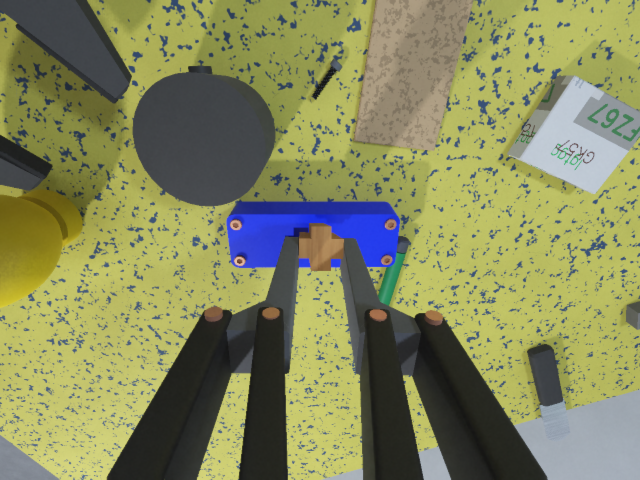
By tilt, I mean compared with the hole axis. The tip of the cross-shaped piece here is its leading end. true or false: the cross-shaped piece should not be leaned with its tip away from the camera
true

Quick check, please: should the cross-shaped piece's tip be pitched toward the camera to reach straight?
Yes

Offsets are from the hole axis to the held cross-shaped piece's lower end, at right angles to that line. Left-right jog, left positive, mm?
8 mm

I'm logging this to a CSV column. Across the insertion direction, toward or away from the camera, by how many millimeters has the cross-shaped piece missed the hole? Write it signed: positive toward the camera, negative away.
6

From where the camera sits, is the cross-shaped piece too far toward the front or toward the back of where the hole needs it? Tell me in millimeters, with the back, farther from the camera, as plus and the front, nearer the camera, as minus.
-6 mm
